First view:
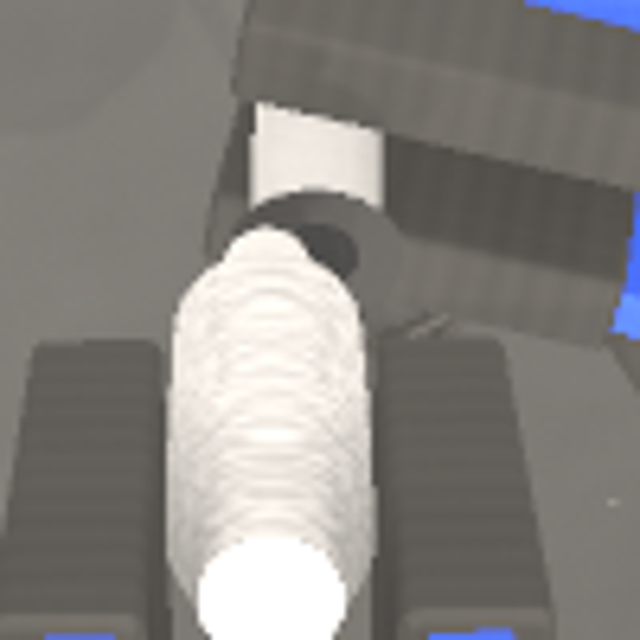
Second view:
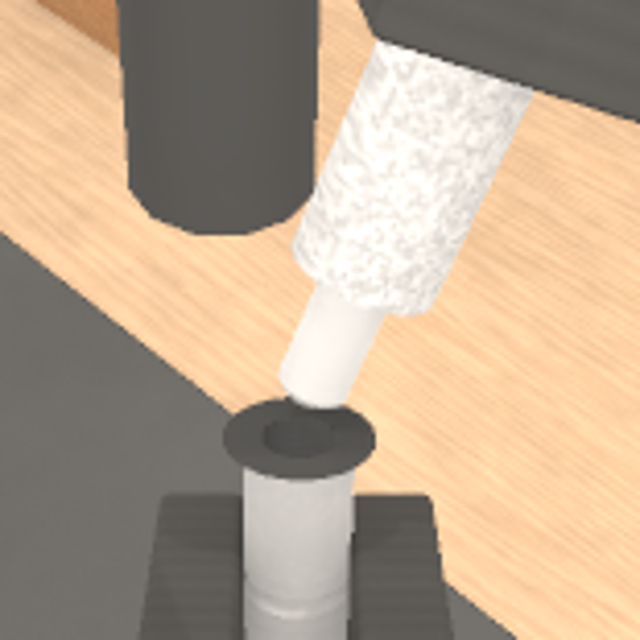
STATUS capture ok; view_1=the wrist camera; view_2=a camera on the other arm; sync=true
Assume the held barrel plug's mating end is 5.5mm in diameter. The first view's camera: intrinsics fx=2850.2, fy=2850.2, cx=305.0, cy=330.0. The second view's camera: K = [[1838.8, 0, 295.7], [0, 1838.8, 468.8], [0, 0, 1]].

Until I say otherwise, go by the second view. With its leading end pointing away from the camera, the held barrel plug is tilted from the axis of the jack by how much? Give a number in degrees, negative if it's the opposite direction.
-2
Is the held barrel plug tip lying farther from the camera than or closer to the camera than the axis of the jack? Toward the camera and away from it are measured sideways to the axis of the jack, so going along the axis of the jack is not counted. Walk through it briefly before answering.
The second view: leading end at [308, 394], jack at [299, 437]
The first view: leading end at [266, 263], jack at [315, 255]
Let g be the gap along the axis, d the offset away from the second view's camera, and s the offset to the right in the second view
s ≈ 0.6 mm
In the second view it looks 3.3 mm out along the axis: 0.84 g + 0.54 d = 3.3
In the first view it looks -3.1 mm across the axis (right is positive): -0.99 d + 0.15 s = -3.1
Solving: g = 1.9 mm, d = 3.2 mm
Final answer: farther
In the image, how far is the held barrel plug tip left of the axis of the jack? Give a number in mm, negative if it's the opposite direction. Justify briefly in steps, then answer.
Leading end at [308, 394], jack at [299, 437]
Gap along the axis ≈ 1.8 mm
Pushed straight in, it lands at [307, 415]
Its miss has a component of 7.8 px right
Scale that way ≈ 13.25 px/mm
Offset = 7.8 / 13.25 = 0.6 mm
Final answer: -0.6
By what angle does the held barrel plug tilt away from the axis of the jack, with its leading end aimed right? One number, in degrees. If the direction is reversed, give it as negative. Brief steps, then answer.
Leading end at [308, 394]
20 mm back along its center line: [411, 164]
If it were straight, that would be at [313, 149]
The difference has a component of 98.6 px right
At about 14.31 px/mm, that's 98.6 / 14.31 = 6.9 mm
Its tail end leans asin(6.9 / 20) = 20° that way, so its leading end points left
Final answer: -20
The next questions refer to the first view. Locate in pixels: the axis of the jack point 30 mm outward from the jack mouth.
[309, 621]
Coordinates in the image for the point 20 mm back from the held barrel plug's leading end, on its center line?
[268, 404]
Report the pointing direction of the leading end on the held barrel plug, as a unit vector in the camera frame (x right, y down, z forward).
[-0.02, -0.42, 0.91]
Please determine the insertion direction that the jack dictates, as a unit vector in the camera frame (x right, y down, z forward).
[0.01, -0.71, 0.70]
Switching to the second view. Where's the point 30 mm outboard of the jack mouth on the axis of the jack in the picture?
[307, 53]
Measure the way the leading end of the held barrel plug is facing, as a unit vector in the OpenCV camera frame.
[-0.36, 0.79, 0.50]
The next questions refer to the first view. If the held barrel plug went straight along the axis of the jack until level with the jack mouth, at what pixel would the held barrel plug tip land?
[267, 243]
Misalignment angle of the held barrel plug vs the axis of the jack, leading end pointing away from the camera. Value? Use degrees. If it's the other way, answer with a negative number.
20
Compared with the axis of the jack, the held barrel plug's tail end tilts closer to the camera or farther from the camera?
closer
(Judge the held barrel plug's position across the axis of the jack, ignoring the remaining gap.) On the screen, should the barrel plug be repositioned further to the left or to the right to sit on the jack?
It should be repositioned further to the right.
